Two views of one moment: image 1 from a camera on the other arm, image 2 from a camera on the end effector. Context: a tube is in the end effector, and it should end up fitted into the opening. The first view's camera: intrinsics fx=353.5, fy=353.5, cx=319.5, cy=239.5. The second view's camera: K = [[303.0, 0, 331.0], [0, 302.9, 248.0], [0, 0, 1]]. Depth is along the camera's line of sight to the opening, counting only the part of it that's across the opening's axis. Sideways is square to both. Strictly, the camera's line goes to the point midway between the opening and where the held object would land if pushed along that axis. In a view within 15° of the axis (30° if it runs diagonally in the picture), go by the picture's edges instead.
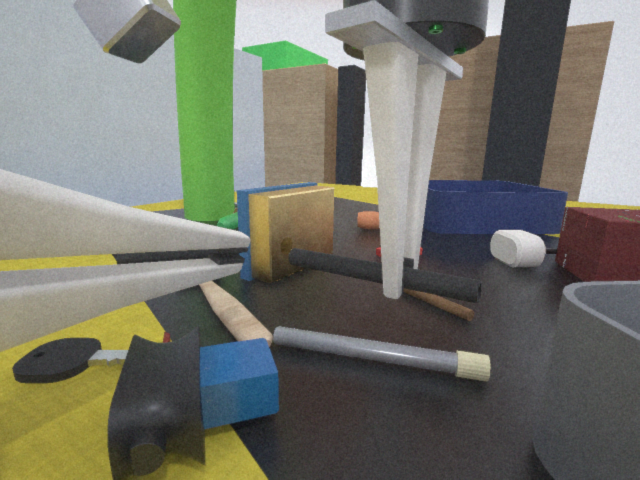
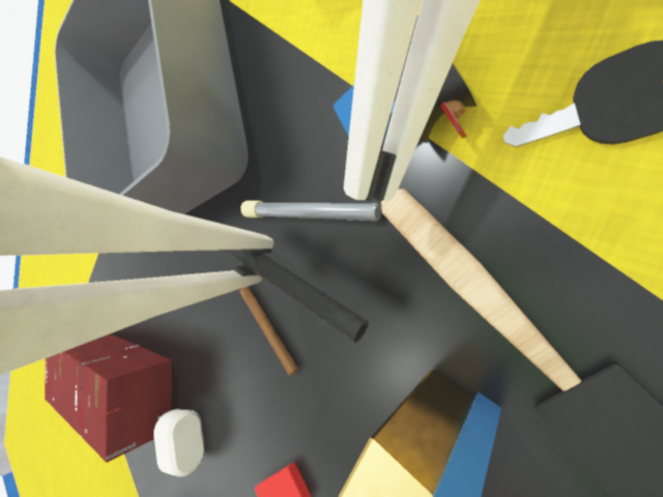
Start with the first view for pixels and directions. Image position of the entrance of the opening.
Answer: (286, 245)
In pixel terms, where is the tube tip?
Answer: (293, 256)
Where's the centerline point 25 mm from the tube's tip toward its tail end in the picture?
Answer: (329, 263)
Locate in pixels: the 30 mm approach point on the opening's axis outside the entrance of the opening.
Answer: (322, 254)
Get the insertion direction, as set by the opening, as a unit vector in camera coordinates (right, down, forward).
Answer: [-0.81, -0.16, 0.57]
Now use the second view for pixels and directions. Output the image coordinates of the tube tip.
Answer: (361, 331)
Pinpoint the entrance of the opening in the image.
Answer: (396, 419)
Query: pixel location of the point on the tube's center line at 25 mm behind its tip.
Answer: (314, 300)
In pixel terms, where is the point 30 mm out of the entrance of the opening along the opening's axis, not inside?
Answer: (336, 368)
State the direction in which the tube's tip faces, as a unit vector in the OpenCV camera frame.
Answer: [0.77, 0.42, -0.49]
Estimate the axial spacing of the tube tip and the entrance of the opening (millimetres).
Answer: 26.0
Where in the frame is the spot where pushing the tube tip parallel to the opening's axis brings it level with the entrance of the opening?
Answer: (419, 374)
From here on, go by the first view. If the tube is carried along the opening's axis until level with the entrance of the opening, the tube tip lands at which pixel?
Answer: (262, 248)
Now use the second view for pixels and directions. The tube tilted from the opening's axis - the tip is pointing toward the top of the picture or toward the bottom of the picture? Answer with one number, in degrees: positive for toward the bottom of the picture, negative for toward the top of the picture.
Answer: -2
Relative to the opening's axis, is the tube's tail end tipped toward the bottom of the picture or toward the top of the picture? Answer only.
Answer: Down
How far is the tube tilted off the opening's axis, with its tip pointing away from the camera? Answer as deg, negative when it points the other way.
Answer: 1
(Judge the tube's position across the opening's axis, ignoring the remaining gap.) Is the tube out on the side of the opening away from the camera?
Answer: No
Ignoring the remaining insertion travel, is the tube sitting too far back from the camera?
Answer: No.
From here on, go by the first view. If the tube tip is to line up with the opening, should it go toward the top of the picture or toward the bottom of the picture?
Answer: Up
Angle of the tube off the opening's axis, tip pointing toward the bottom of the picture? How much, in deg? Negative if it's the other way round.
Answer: 2
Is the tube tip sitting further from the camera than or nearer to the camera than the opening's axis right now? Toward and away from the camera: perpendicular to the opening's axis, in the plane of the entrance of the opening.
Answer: Nearer
